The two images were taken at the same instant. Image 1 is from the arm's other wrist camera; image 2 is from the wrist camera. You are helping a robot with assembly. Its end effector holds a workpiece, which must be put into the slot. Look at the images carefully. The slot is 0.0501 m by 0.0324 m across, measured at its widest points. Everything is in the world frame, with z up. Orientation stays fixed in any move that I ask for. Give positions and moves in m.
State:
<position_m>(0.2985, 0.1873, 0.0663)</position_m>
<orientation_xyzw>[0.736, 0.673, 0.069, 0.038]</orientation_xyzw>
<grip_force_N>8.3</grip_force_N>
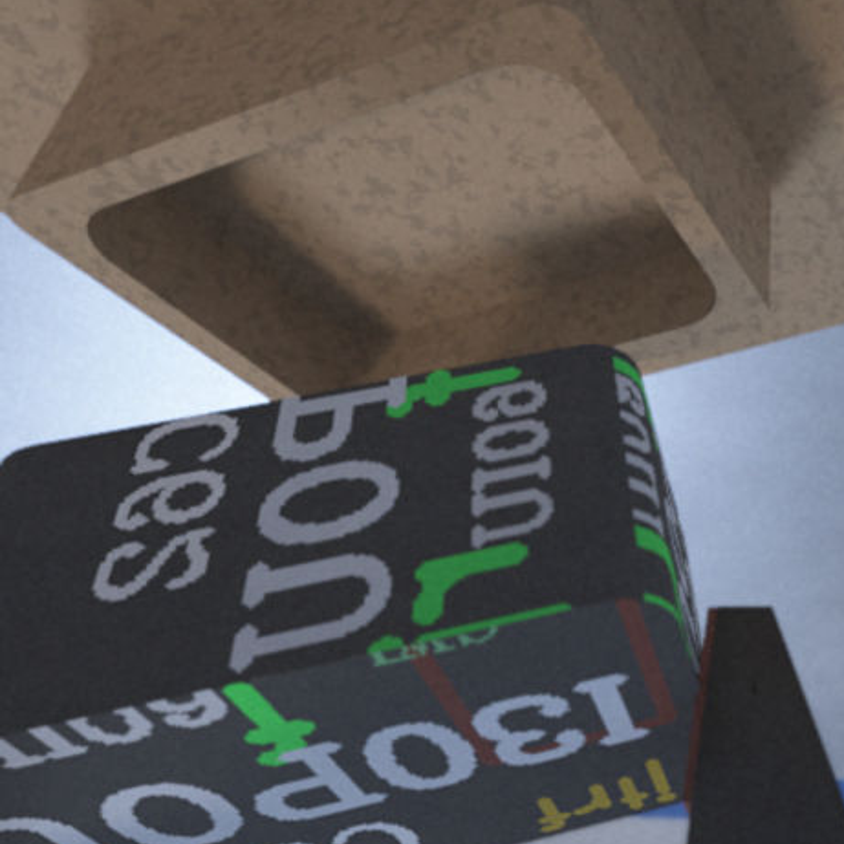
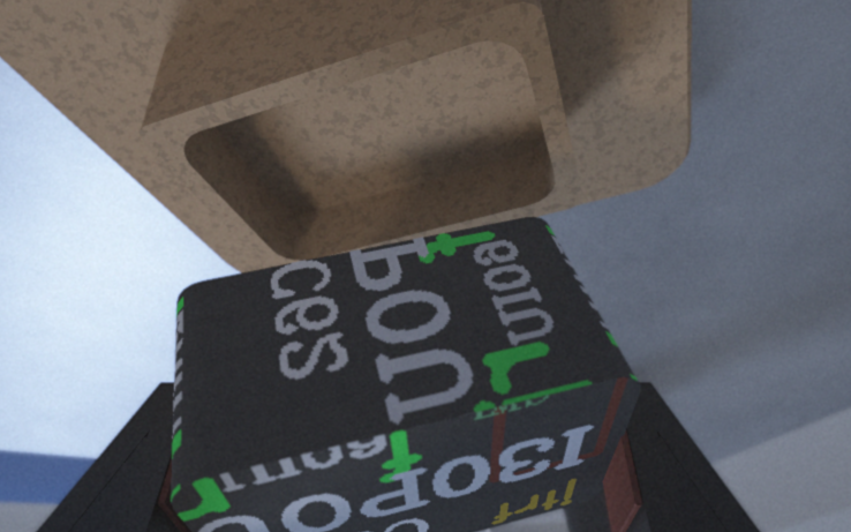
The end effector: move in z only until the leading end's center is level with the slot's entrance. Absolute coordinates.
(0.2985, 0.1873, 0.0426)
